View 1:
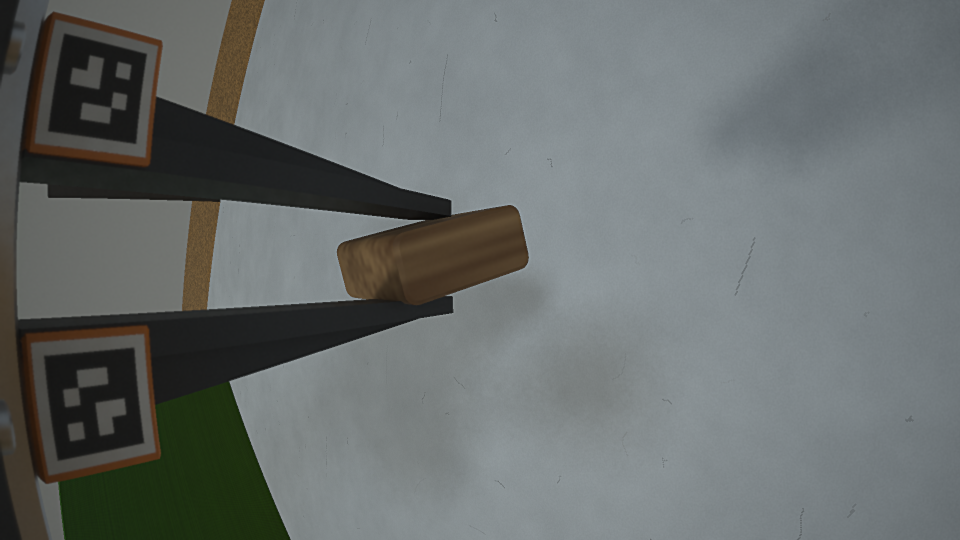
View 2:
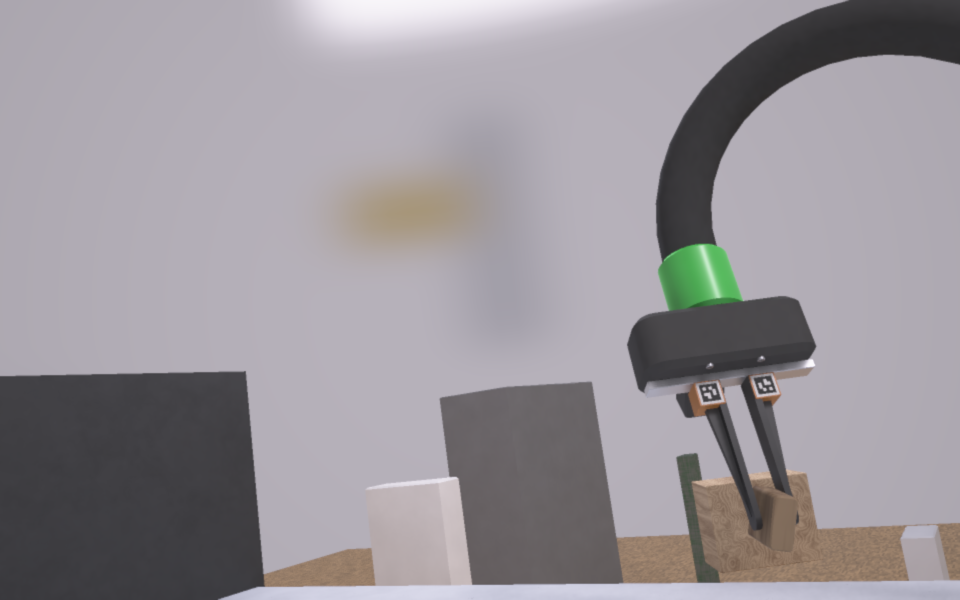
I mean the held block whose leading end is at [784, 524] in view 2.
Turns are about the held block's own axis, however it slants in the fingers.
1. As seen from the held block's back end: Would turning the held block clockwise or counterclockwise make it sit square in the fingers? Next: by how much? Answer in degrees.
15 deg clockwise
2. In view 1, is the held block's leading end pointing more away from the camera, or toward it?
away
